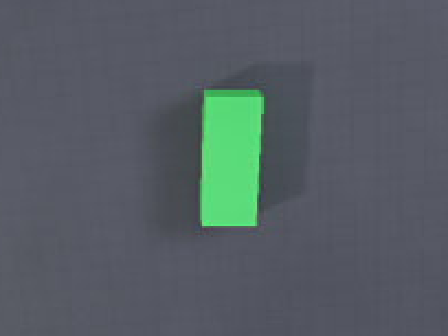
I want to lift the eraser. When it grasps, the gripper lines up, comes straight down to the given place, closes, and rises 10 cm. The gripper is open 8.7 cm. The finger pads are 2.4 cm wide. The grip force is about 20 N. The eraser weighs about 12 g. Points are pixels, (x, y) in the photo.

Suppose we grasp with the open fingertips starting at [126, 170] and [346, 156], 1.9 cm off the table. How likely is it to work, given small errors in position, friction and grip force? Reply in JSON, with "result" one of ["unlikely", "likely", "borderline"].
{"result": "unlikely"}
